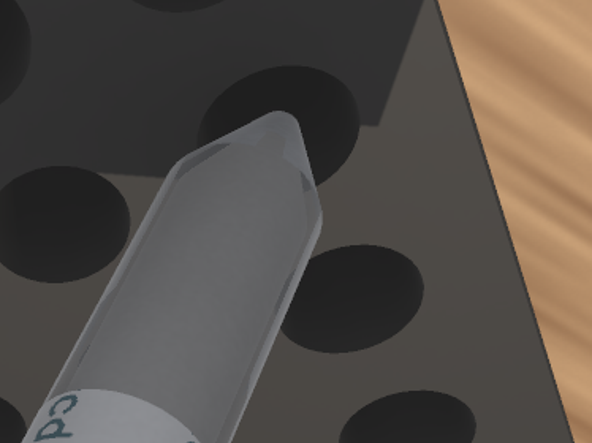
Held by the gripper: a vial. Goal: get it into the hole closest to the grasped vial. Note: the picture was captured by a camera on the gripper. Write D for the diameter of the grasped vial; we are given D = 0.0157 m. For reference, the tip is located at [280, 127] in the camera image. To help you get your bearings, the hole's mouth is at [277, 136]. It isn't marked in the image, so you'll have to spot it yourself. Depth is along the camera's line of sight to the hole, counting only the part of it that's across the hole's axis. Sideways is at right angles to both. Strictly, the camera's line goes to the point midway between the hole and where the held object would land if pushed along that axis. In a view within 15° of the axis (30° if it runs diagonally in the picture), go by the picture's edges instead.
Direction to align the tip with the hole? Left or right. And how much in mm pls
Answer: 0 mm
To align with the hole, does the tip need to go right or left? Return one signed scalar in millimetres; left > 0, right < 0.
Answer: 0
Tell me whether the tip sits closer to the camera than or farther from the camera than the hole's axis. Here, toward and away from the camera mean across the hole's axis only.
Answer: Closer
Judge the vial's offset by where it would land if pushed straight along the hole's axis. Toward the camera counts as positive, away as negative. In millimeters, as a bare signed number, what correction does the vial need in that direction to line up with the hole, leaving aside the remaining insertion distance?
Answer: -2
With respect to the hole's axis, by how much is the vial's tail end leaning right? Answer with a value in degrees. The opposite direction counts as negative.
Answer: -21
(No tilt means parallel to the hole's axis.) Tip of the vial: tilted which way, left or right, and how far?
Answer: 21° to the right
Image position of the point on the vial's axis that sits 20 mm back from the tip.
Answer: [220, 249]
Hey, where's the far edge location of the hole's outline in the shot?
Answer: [289, 197]
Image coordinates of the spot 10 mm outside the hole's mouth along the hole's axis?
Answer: [288, 193]
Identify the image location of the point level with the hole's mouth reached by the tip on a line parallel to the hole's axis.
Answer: [279, 122]
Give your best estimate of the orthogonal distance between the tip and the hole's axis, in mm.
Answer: 2
